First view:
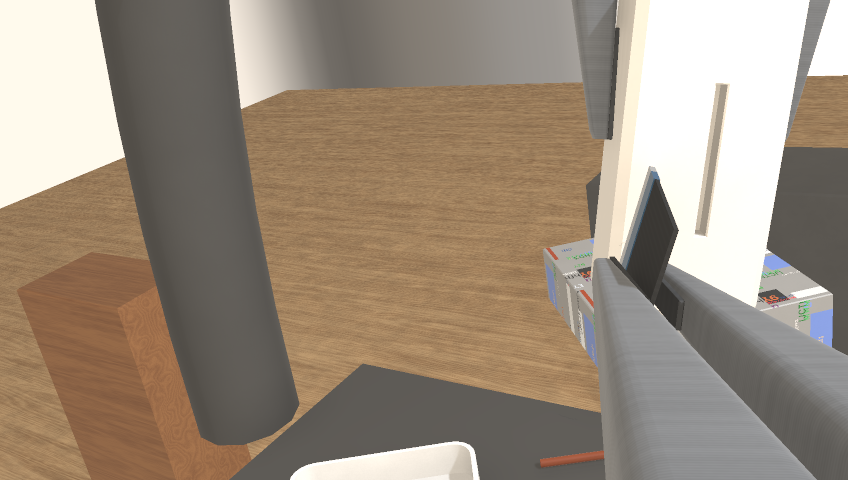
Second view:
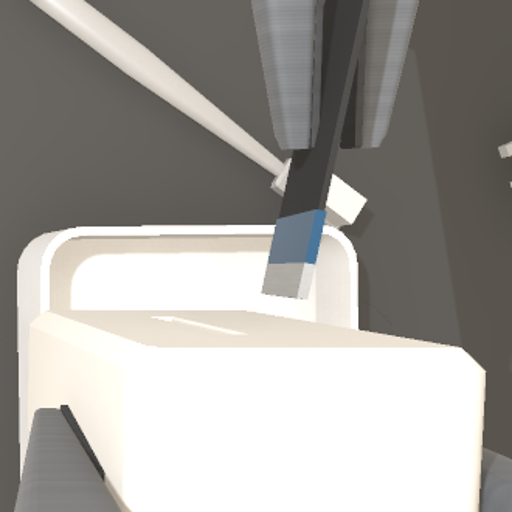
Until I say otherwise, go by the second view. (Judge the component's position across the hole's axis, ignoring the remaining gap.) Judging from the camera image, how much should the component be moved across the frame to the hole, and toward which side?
9.7 mm toward the left

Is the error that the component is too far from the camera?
Yes

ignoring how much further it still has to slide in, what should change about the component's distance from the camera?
make it closer

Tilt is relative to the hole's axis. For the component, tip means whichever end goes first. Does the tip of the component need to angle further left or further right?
Further right

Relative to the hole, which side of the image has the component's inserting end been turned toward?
Left
